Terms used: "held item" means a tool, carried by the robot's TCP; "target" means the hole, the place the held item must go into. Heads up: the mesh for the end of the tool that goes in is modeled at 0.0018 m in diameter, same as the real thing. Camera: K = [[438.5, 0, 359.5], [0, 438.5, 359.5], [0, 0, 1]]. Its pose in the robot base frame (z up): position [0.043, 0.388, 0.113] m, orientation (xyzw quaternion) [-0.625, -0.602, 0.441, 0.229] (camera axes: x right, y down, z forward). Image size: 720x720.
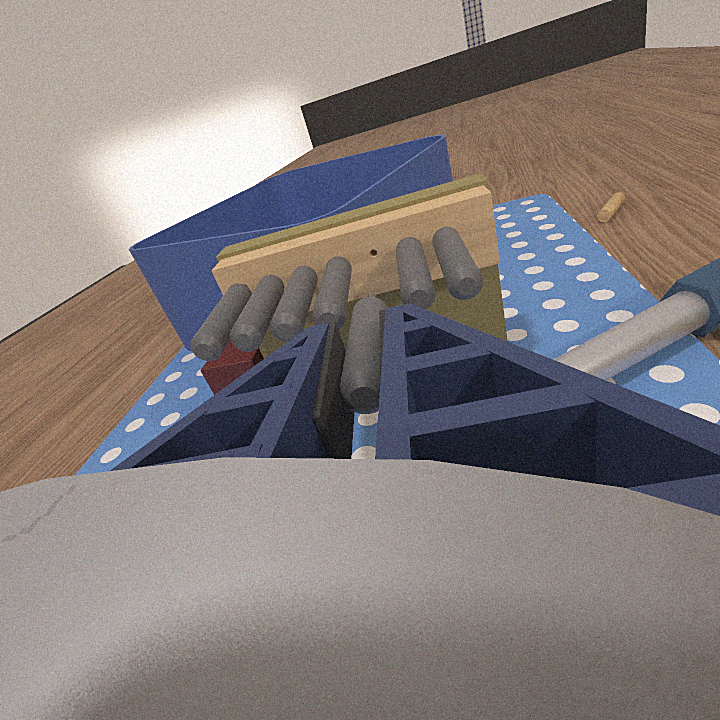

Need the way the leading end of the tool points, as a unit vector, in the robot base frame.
[-0.99, -0.09, -0.08]
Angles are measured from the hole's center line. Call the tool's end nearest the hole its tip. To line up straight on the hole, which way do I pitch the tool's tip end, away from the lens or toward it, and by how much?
Toward the lens, 4°
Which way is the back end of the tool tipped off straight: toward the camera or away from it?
The back end is tipped toward the camera.
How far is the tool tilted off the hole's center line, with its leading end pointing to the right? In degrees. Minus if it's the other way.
1
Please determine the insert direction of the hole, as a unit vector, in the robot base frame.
[-1.00, -0.09, 0.00]
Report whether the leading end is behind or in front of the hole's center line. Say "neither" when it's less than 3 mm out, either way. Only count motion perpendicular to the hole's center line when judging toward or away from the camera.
neither
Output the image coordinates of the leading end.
(372, 290)
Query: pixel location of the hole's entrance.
(373, 253)
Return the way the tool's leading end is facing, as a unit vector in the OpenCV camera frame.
[0.05, -0.47, 0.88]
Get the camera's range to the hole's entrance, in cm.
15.7 cm
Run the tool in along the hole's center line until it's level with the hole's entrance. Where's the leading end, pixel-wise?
(373, 251)
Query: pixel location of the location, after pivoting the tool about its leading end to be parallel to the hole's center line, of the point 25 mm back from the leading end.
(371, 333)
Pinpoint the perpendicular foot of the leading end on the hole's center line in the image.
(372, 292)
